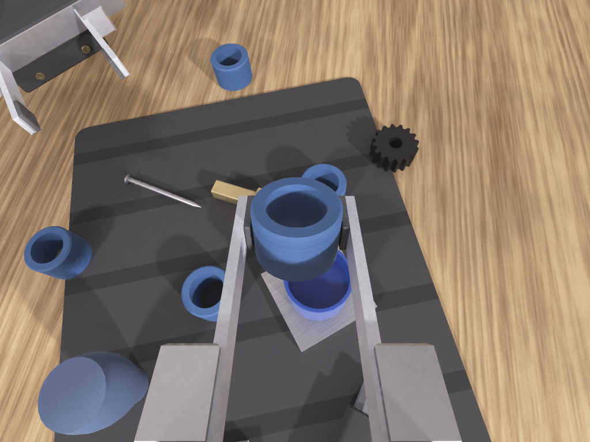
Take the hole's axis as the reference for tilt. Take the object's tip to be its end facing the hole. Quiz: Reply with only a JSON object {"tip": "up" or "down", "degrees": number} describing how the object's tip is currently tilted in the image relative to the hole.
{"tip": "down", "degrees": 21}
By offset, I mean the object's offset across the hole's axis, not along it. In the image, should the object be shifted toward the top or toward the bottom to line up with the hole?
Toward the top
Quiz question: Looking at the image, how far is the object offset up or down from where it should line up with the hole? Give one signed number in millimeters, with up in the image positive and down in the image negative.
-1 mm
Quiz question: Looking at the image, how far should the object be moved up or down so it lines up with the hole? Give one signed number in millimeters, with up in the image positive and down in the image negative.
+1 mm
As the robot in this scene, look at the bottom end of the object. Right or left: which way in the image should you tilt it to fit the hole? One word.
right
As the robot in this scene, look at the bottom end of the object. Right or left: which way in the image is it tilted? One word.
left
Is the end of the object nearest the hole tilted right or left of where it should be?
left
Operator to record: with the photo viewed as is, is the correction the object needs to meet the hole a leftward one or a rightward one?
Rightward
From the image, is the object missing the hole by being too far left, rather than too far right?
Yes
